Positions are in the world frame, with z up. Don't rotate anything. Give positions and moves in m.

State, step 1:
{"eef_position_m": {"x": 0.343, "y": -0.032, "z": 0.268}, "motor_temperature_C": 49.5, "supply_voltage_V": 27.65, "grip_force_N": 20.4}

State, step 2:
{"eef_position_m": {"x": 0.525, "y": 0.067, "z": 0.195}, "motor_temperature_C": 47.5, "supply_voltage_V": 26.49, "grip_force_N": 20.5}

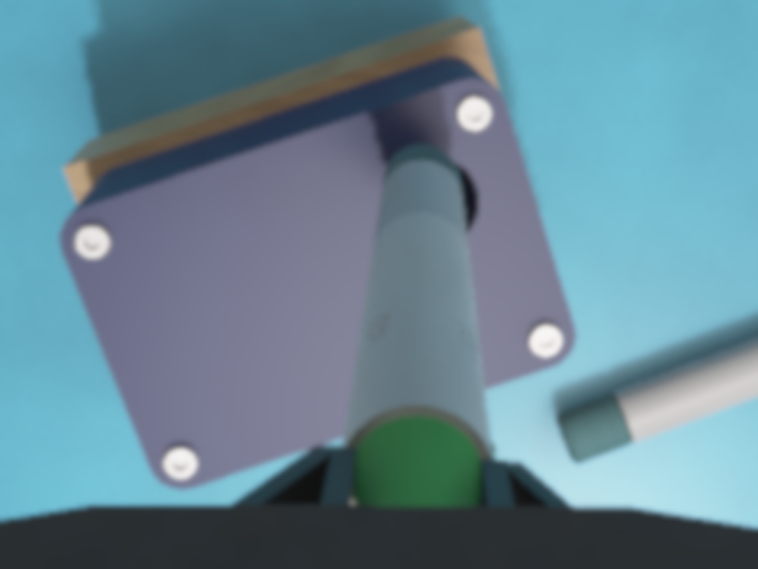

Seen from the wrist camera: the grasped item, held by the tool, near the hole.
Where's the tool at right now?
{"x": 0.525, "y": 0.067, "z": 0.195}
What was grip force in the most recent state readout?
20.5 N
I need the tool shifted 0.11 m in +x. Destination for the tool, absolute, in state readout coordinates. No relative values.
{"x": 0.635, "y": 0.067, "z": 0.195}
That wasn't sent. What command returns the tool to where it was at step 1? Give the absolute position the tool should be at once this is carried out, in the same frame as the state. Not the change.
{"x": 0.343, "y": -0.032, "z": 0.268}
